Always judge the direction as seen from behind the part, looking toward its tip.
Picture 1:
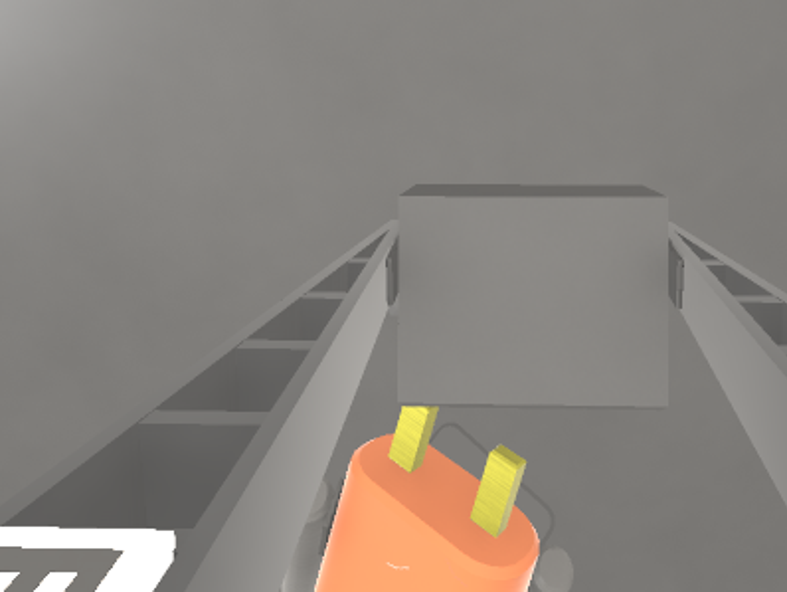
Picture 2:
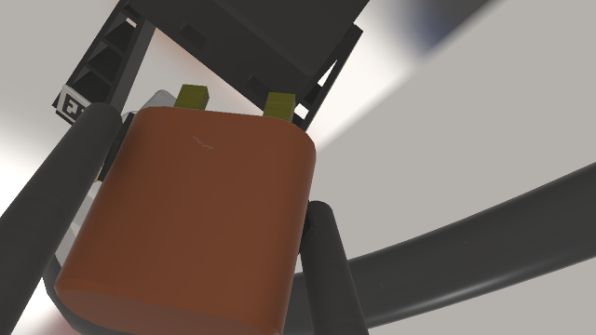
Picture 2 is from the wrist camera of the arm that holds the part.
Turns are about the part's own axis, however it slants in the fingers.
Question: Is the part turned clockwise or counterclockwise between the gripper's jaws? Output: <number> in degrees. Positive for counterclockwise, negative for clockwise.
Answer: 30

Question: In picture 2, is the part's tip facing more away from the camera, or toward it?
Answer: Away
